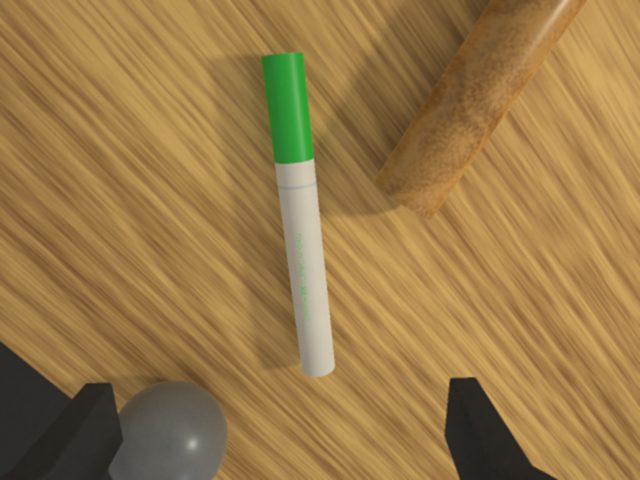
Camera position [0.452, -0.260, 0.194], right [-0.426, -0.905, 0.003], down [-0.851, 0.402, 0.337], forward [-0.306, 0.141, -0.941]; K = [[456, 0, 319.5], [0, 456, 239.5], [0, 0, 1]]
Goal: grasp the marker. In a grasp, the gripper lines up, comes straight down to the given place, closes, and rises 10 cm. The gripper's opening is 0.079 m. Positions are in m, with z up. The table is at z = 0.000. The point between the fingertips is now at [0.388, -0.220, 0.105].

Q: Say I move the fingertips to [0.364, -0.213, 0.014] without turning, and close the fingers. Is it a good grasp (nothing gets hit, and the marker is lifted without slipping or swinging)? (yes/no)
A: no

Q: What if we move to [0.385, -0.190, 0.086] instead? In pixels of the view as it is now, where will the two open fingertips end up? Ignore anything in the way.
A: [62, 412] and [333, 408]

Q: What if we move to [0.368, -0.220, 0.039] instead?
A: [216, 333] and [419, 330]

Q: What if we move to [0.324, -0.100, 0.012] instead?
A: [67, 459] and [220, 457]
